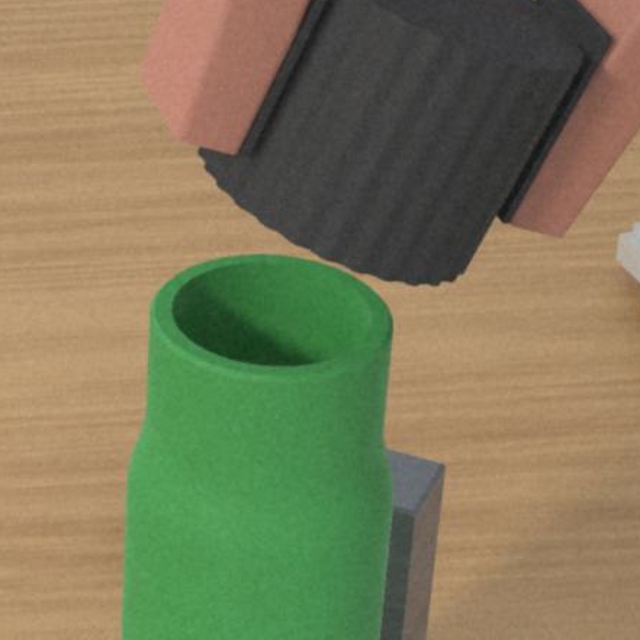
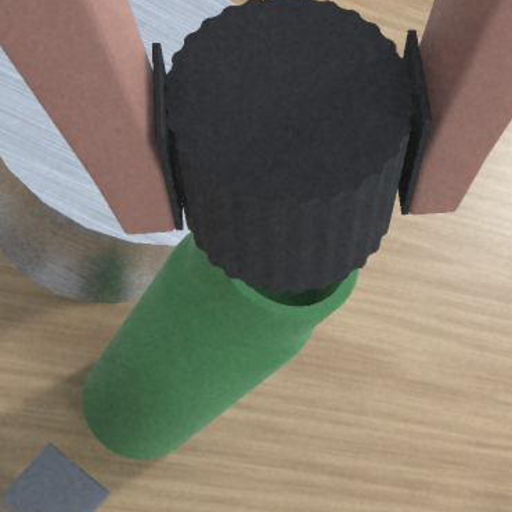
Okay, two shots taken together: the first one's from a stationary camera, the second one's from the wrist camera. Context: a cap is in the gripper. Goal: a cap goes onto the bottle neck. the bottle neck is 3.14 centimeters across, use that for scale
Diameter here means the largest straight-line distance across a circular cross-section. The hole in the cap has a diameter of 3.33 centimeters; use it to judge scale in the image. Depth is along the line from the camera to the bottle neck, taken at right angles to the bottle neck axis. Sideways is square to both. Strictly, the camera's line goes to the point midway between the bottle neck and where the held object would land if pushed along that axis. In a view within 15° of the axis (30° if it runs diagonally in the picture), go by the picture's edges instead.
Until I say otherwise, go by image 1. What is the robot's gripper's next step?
Swing the cap's top 21° left and 6° closer to the camera, pivoting on its lower end. Move the cap 7 mm left and 1 mm closer to the camera. Then guide it straight on.
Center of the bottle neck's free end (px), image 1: (271, 312)
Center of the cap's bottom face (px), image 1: (332, 200)
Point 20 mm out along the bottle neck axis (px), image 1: (280, 176)
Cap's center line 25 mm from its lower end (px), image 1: (421, 30)
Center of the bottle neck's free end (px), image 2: (289, 244)
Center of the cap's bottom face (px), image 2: (288, 198)
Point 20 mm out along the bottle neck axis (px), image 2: (331, 199)
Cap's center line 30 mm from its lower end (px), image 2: (289, 95)
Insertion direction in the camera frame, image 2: [-0.42, 0.35, 0.84]
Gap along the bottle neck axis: 16 mm
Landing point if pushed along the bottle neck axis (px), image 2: (256, 235)
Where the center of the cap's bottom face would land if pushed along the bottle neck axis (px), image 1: (323, 311)
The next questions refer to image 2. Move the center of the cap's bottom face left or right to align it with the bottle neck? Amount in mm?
Right, 6 mm
